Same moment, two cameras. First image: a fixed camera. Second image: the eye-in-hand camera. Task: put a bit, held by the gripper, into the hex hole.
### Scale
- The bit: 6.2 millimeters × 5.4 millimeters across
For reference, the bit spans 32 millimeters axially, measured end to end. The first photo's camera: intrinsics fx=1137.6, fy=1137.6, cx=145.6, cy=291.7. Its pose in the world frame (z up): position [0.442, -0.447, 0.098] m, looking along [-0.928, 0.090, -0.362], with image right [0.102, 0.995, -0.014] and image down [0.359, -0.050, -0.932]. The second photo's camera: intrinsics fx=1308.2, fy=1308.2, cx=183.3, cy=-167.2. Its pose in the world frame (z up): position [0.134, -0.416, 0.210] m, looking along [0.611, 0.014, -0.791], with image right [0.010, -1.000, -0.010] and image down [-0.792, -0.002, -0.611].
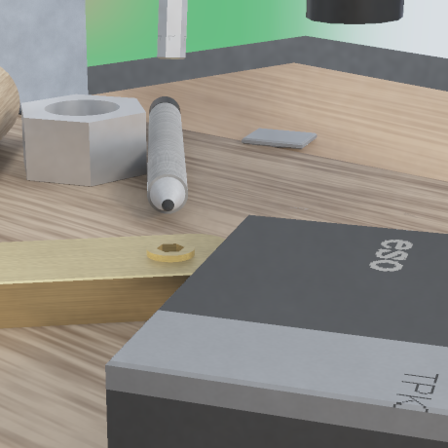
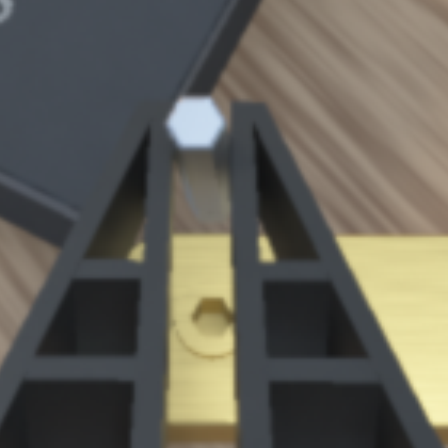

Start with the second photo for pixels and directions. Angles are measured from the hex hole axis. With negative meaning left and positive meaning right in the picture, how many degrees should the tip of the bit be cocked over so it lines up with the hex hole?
-3°
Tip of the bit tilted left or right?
Right
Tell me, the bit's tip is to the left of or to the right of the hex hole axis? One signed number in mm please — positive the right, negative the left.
-0.3
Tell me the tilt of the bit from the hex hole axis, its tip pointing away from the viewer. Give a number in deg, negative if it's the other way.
9
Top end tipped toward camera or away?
toward
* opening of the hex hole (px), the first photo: [170, 247]
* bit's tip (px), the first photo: [171, 59]
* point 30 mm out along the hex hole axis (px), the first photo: [169, 118]
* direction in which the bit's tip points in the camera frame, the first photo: [-0.03, 0.98, 0.22]
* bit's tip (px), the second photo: [212, 200]
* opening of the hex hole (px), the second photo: [212, 317]
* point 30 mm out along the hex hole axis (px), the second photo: [213, 243]
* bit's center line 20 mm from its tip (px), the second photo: [202, 155]
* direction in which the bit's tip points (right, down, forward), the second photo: [0.07, 0.49, 0.87]
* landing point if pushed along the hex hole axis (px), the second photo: [210, 313]
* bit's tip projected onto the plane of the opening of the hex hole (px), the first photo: [172, 248]
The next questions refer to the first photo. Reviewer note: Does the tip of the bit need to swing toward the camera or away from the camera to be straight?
The tip needs to swing 9° away from the camera.
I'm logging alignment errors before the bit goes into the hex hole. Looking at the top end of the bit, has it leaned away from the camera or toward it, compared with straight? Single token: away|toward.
away
